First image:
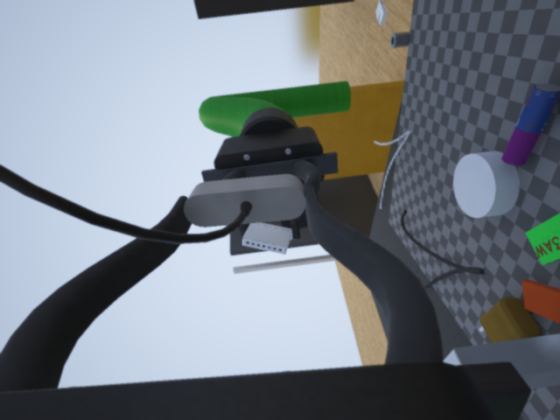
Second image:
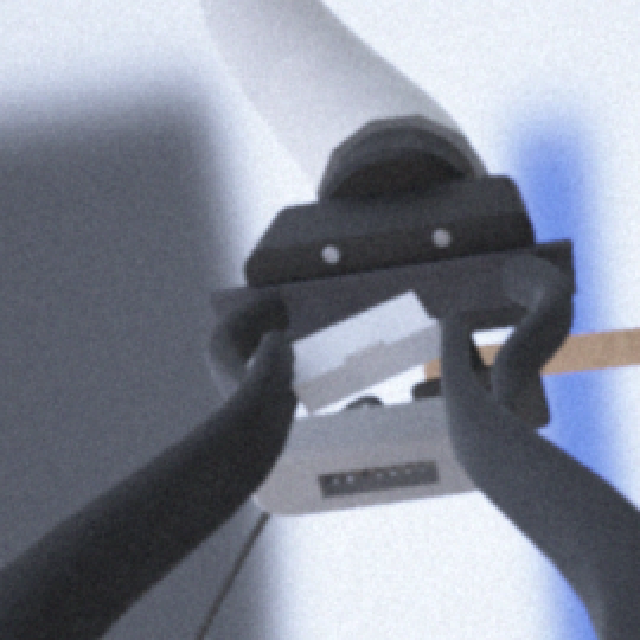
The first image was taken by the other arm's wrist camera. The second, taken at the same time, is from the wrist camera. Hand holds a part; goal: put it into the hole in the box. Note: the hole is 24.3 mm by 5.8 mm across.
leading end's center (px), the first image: (263, 246)
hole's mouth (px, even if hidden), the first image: (249, 191)
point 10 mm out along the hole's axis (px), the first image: (251, 183)
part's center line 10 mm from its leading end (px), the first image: (268, 235)
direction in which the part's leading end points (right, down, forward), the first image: [-0.22, 0.52, -0.82]
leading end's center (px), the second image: (356, 330)
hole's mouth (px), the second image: (378, 479)
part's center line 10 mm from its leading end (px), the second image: (365, 353)
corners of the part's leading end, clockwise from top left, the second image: (288, 345), (411, 290), (422, 316), (301, 370)
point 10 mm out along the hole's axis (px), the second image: (375, 507)
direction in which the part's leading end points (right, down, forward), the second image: [-0.27, -0.45, 0.85]
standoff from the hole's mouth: 0.0030 m
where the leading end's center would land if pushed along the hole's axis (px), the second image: (357, 324)
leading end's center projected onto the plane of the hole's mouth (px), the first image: (263, 249)
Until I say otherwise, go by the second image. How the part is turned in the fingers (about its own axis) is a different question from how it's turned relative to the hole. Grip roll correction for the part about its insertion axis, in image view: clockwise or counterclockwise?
clockwise
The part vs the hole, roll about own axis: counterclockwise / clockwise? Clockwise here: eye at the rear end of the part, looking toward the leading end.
counterclockwise
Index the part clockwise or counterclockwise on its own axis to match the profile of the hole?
clockwise
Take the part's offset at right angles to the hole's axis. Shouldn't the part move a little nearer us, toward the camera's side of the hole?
No
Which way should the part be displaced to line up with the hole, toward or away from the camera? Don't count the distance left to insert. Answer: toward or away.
away
